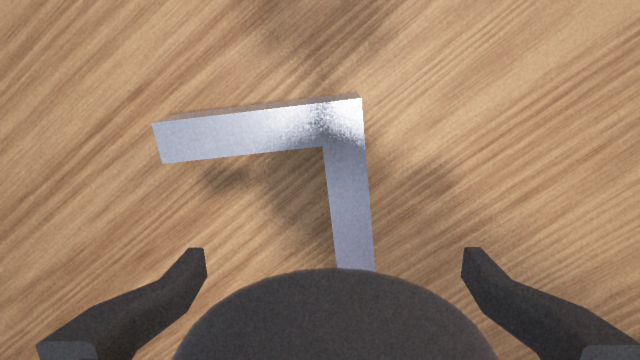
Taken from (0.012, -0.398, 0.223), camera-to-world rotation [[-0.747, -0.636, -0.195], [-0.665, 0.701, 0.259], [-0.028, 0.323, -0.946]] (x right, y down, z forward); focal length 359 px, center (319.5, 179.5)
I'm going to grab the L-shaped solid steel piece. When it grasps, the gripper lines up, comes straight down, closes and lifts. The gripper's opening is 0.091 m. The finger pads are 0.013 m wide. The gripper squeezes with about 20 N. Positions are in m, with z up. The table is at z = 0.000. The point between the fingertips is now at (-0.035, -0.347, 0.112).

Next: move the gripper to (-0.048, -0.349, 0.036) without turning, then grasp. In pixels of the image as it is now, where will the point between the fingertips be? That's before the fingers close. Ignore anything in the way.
(352, 201)

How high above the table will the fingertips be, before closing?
0.036 m

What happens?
The fingers miss it, and close on air.
